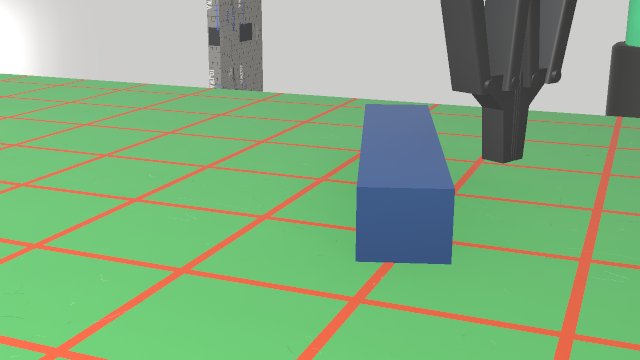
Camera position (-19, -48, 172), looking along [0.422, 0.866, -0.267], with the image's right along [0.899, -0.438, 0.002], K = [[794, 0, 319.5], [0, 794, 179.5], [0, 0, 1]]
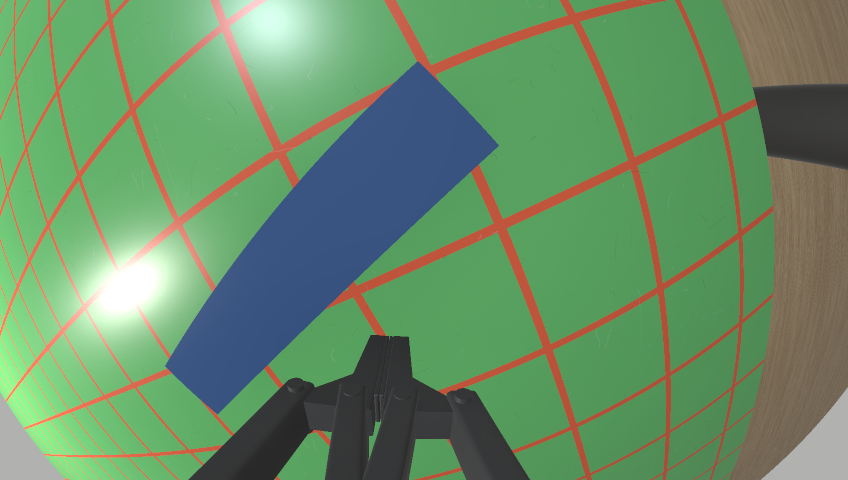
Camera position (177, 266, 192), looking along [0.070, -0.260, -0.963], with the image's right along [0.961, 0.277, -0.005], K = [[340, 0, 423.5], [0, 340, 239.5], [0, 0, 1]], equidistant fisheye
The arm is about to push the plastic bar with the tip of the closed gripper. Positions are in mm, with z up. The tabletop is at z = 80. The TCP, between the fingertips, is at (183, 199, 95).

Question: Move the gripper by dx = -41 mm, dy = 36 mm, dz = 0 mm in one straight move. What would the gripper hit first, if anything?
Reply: The plastic bar

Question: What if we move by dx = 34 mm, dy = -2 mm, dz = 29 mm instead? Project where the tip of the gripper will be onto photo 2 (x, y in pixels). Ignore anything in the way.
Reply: (495, 434)

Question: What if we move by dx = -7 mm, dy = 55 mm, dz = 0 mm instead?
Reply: (413, 183)

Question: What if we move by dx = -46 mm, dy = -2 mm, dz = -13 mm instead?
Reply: (275, 300)
